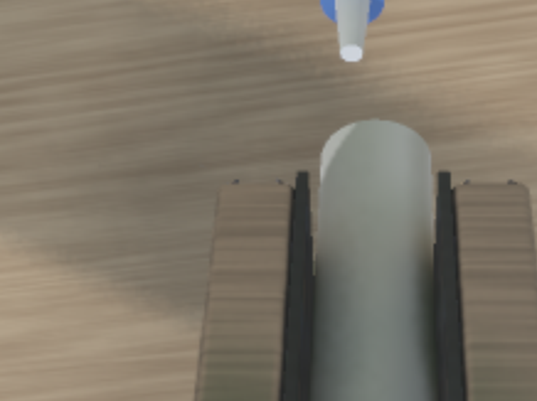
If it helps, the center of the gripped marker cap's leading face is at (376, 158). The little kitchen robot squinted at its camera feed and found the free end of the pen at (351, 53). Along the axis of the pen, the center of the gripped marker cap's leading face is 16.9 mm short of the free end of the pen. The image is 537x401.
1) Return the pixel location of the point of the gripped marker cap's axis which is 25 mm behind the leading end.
(373, 348)
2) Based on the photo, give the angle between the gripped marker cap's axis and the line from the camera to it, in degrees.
44°
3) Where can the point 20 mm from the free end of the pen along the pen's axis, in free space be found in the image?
(349, 181)
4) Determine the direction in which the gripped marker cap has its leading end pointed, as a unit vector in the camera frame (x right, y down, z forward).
[0.01, -0.69, 0.73]
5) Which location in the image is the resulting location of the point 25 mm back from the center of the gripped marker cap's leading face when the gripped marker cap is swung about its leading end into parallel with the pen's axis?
(376, 354)
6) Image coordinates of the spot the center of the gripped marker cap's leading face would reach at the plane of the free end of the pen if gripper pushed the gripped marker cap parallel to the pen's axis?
(375, 52)
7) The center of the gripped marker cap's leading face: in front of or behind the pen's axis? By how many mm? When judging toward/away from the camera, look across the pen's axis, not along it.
in front, 0.2 mm
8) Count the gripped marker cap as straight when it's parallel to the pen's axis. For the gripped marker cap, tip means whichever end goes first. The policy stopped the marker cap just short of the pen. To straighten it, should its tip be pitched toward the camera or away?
Its tip should be pitched toward the camera.
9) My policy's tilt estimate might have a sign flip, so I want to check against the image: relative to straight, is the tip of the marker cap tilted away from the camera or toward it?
The tip is tilted away from the camera.
